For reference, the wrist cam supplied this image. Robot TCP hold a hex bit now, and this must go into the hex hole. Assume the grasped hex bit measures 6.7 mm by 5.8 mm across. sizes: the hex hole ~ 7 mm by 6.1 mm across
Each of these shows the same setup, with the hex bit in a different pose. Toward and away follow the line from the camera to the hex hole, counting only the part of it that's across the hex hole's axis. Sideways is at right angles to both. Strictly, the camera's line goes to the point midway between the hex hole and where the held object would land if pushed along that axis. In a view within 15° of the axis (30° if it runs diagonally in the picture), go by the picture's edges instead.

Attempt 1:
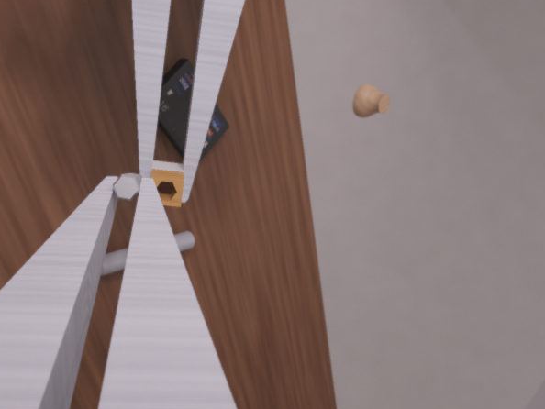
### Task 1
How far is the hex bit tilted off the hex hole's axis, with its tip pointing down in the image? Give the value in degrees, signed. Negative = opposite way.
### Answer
+11
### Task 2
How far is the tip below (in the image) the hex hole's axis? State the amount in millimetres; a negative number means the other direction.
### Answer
-3
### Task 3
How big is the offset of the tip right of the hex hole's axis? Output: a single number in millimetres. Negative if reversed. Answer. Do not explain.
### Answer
-10
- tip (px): (134, 183)
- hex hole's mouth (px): (166, 190)
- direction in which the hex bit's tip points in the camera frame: [-0.07, -0.05, 1.00]

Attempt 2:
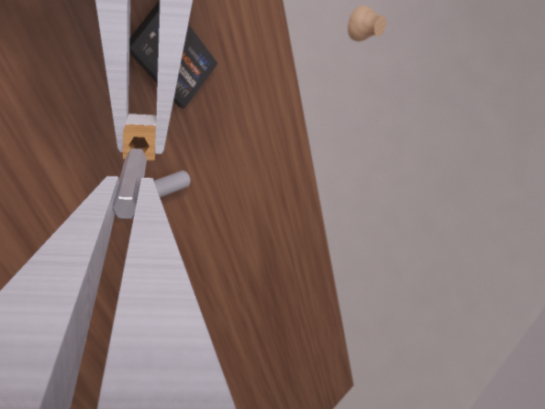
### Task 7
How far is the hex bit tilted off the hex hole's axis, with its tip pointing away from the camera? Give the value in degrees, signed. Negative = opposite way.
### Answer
0
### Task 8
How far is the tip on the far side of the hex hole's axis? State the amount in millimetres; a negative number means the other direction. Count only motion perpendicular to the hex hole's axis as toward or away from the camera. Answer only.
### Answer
0
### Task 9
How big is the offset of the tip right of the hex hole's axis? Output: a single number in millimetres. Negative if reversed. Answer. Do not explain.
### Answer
0
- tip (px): (136, 157)
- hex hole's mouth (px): (138, 145)
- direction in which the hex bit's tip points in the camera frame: [-0.05, -0.39, 0.92]

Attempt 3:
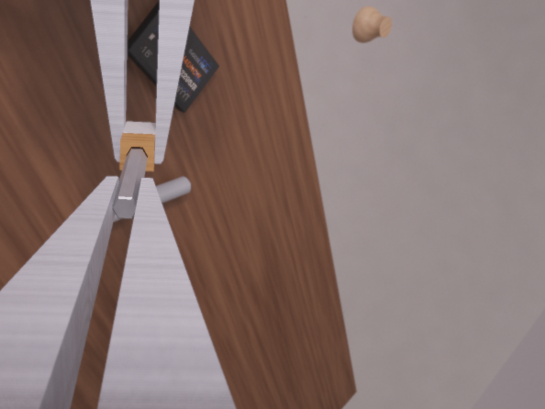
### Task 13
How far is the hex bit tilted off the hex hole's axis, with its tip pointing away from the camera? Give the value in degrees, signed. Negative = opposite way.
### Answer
0
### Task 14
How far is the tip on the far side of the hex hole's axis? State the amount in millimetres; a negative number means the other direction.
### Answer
0
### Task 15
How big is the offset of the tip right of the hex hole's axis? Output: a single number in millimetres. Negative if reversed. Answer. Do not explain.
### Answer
0
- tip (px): (136, 157)
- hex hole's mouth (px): (136, 156)
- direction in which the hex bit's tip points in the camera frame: [-0.04, -0.38, 0.92]

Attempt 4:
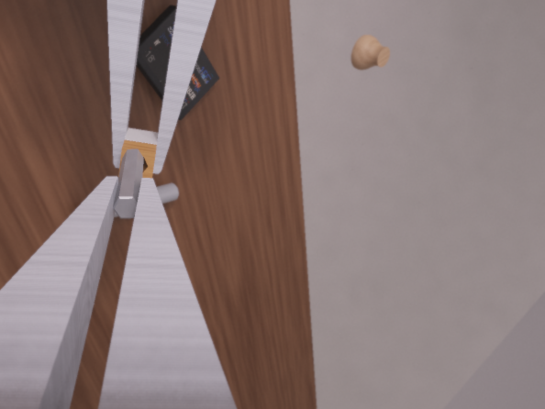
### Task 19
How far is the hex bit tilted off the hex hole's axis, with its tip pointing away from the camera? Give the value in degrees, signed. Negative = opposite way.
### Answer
+1
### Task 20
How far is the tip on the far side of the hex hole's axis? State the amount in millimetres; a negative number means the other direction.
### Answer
-2
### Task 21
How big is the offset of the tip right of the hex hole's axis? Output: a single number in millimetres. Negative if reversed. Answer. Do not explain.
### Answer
-2
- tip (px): (133, 157)
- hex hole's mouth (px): (136, 164)
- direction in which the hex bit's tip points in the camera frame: [-0.08, -0.38, 0.92]

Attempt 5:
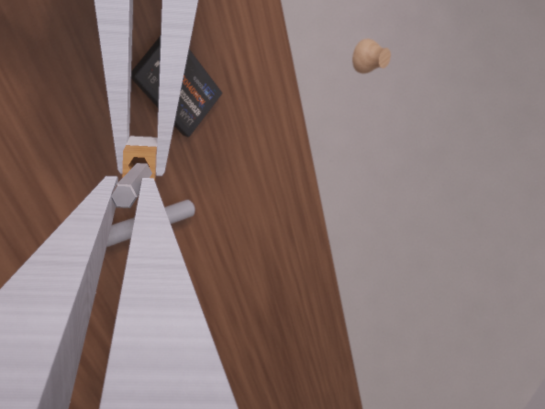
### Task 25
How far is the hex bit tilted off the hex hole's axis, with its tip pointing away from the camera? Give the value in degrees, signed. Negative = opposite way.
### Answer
+6
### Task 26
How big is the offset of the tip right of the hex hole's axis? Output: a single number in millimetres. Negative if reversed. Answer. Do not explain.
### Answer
+2
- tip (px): (141, 172)
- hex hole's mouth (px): (138, 166)
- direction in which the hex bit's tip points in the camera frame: [0.00, -0.19, 0.98]

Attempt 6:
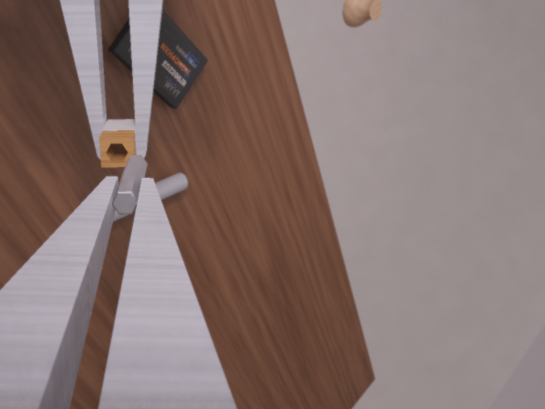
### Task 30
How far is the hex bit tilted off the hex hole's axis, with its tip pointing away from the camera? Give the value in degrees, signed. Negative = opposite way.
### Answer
+5
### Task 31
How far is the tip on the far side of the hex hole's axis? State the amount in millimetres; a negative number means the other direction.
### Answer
+1
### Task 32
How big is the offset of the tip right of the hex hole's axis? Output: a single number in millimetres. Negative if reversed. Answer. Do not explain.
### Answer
+7
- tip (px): (136, 163)
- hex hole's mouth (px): (117, 152)
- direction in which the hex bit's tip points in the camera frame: [-0.05, -0.30, 0.95]

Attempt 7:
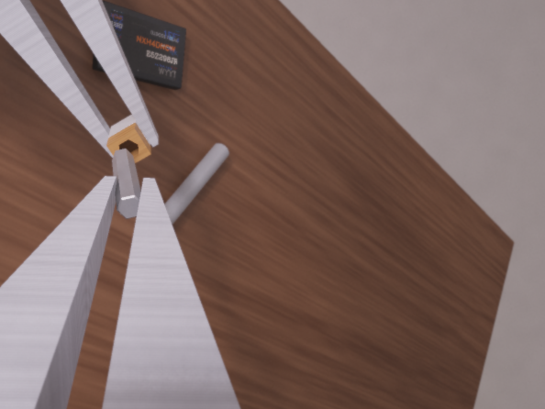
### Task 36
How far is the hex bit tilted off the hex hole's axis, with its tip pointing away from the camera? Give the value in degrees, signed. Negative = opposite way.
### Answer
+1
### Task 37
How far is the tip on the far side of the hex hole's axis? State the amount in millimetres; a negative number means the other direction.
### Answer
+1
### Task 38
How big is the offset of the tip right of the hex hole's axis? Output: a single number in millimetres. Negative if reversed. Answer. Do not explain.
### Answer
-2
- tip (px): (122, 157)
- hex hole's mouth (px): (128, 149)
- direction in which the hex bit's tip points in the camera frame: [-0.19, -0.38, 0.91]

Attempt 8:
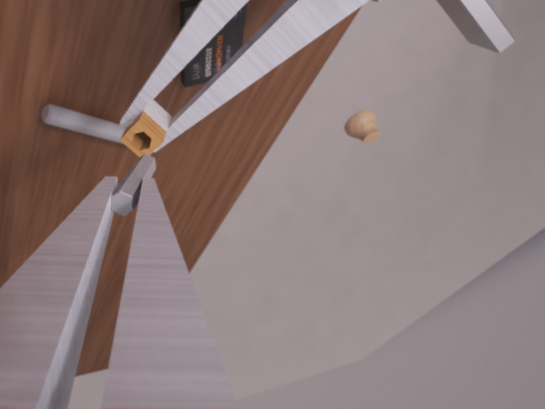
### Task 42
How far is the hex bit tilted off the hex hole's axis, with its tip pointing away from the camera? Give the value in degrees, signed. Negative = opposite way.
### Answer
+11
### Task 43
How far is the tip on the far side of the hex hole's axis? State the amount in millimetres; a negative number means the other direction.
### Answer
+2
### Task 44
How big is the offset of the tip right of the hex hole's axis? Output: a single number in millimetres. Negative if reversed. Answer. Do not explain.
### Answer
+4
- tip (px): (146, 163)
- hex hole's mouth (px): (141, 141)
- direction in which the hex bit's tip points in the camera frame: [0.06, -0.31, 0.95]
